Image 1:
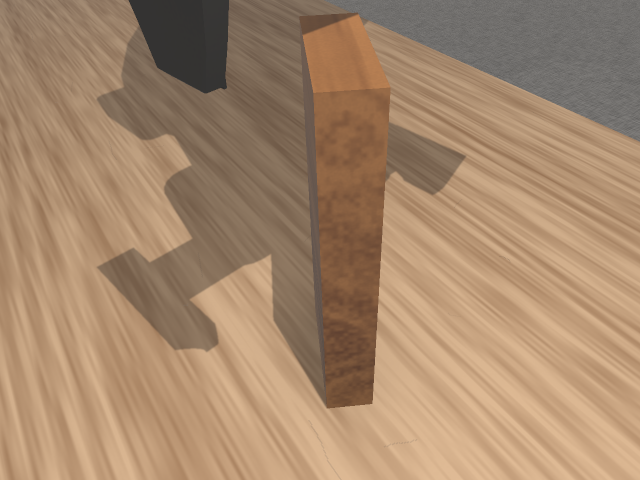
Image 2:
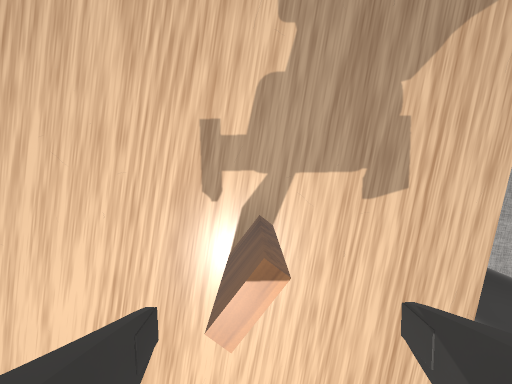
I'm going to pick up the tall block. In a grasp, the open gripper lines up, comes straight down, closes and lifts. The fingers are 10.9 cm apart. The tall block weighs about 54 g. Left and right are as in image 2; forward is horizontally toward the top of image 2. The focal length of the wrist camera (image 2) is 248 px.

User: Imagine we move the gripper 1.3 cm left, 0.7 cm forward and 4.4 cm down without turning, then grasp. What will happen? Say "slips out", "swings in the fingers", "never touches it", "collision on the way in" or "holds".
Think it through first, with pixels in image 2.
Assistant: Open fingertips: (164, 269) and (339, 266)
Their height above the table: 8.1 cm
Way in: clear.
The fingers overlap it by 3.7 cm from their tips.
Width at the pads: 3.9 cm
Once gripped, the pads press on it head-on.
Weight: about 54 g
Center of mass: (249, 261), 0.5 cm horizontally from the middle of where it's gripped
The pads can hold that.
Answer: holds
